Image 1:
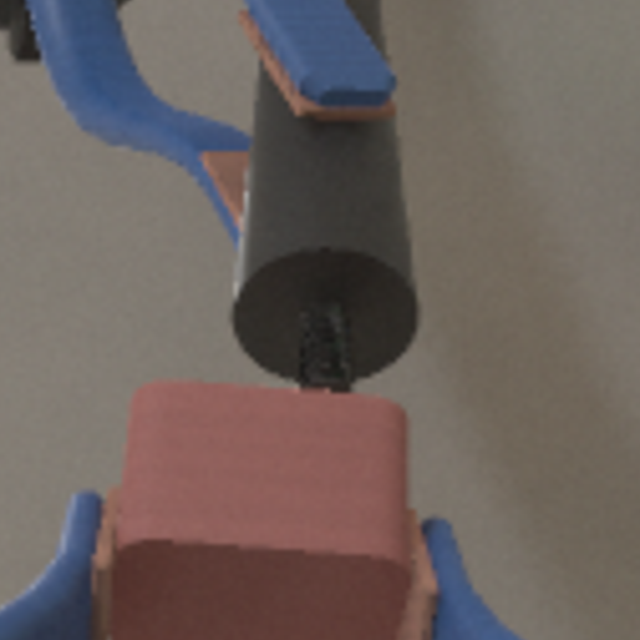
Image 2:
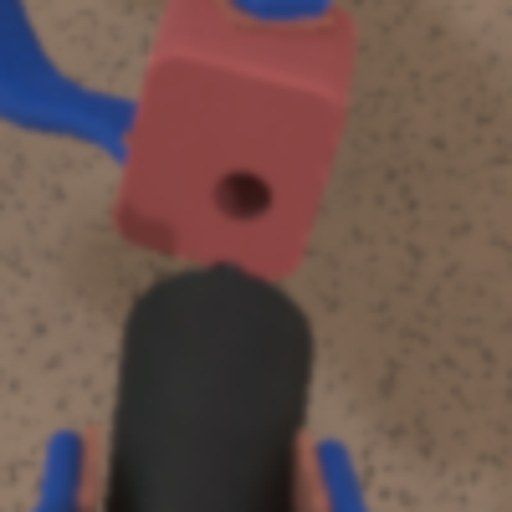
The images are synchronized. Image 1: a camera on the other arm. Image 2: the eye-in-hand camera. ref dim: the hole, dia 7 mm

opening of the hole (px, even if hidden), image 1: (285, 476)
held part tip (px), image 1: (325, 399)
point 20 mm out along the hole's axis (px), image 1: (290, 338)
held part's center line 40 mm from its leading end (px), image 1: (324, 169)
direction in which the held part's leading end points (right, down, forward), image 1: [-0.03, 0.76, -0.65]
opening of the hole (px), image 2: (242, 196)
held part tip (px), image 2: (225, 280)
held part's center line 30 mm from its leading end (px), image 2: (205, 449)
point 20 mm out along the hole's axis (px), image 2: (221, 294)
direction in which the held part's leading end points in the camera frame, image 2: [0.08, -0.66, 0.75]
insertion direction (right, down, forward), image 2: [0.14, -0.65, 0.74]
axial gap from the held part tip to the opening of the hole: 11.7 mm
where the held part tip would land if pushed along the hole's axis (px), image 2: (237, 225)
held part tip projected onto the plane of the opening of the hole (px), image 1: (324, 481)

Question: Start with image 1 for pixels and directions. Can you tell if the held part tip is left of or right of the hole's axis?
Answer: right

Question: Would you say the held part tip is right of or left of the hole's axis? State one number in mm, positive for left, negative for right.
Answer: -4.0

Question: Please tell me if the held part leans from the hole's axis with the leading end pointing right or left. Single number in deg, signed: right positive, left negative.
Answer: +1

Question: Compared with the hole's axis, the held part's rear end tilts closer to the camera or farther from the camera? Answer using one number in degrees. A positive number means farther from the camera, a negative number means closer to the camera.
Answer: +3

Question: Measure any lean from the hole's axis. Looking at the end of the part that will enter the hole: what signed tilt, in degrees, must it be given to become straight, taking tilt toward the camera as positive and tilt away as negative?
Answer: -3°

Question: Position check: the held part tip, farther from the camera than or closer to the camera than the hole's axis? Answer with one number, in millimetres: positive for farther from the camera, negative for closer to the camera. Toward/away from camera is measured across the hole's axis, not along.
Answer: +0.7

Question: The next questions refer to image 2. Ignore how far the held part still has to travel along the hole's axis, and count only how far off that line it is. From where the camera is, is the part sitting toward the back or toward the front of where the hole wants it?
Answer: back

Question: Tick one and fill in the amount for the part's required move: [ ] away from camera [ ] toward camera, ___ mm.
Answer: Toward camera, 4.1 mm
